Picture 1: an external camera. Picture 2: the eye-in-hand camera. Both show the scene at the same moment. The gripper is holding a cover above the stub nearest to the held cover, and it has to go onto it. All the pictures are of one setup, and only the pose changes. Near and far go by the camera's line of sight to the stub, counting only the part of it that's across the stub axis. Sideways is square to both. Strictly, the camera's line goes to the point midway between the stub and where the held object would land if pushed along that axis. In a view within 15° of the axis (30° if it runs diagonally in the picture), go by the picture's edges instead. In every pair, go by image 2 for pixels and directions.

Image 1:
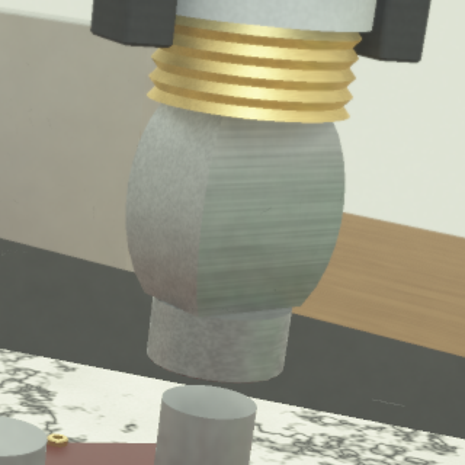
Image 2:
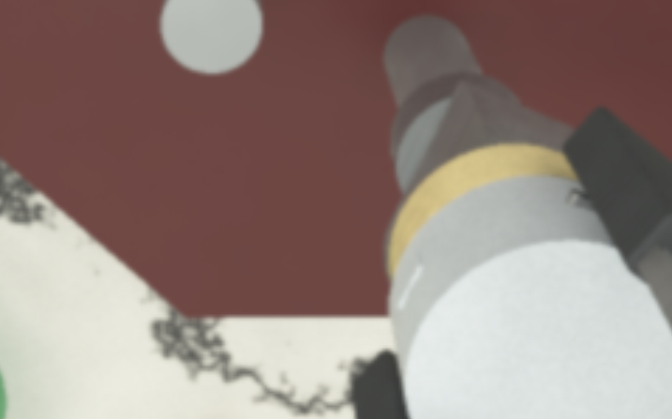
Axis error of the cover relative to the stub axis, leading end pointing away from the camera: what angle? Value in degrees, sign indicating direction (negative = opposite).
0.0
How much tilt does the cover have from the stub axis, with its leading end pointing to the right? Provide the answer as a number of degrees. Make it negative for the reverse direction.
0.0
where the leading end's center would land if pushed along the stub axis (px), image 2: (453, 122)

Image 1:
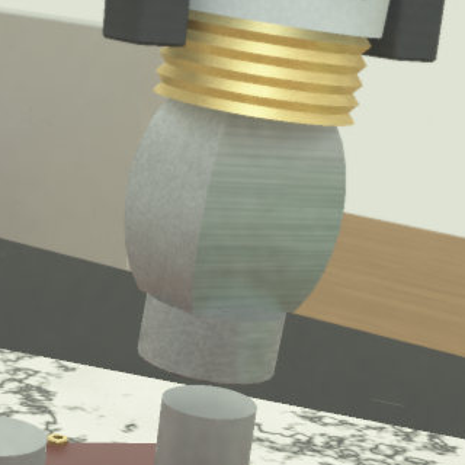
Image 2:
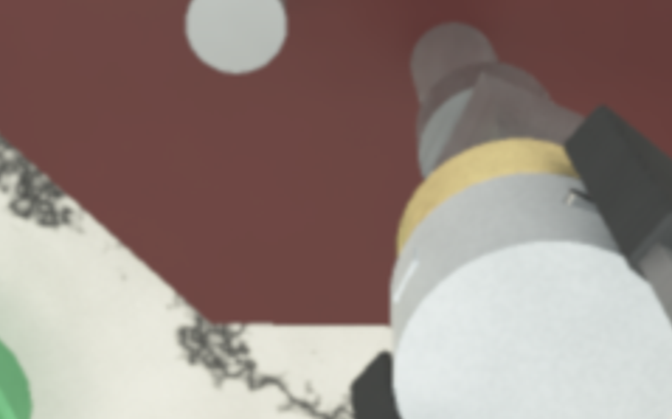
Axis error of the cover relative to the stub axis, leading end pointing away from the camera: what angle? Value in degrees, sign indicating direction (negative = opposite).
-1.9
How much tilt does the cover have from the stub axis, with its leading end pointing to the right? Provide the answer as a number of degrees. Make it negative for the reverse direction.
3.1
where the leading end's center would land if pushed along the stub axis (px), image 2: (480, 112)

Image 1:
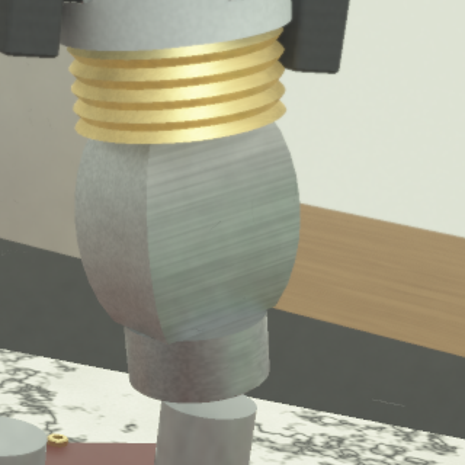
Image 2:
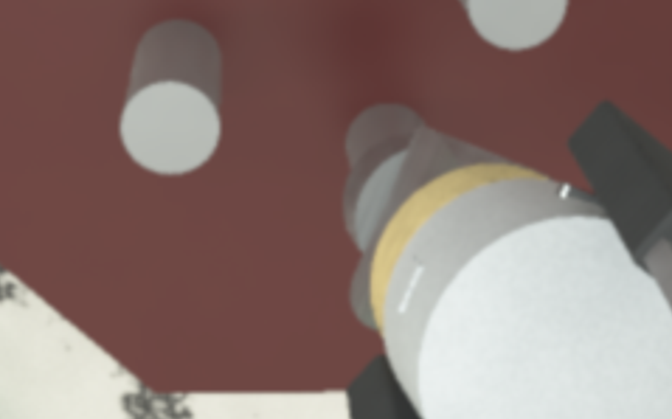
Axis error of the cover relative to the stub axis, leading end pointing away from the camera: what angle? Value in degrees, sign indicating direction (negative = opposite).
7.1
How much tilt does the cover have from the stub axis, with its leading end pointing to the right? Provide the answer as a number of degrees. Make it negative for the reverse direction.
-9.3
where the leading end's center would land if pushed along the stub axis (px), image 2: (406, 184)

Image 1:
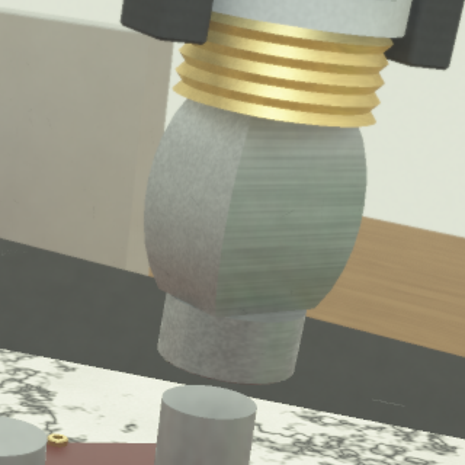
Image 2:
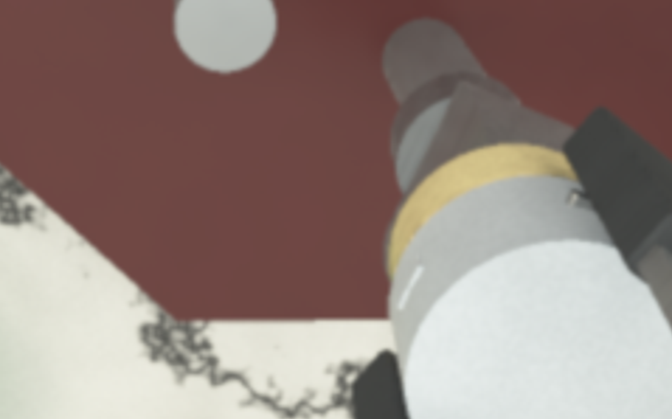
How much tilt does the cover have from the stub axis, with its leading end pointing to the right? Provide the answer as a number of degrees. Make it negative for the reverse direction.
2.9
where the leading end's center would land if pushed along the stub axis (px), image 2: (449, 120)

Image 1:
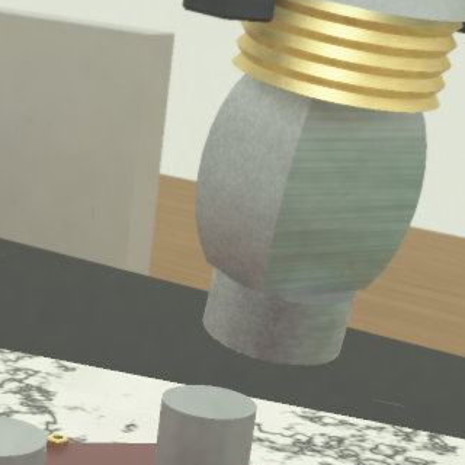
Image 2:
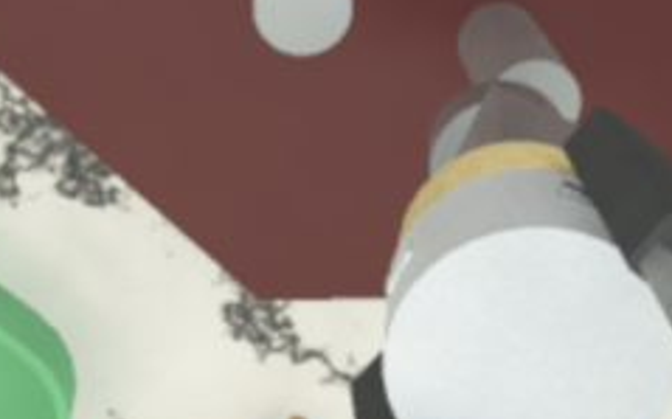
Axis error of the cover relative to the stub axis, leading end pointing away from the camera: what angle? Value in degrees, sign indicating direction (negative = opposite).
5.2
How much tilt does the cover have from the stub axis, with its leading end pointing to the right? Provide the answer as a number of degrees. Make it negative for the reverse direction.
5.1
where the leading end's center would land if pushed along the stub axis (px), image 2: (486, 117)
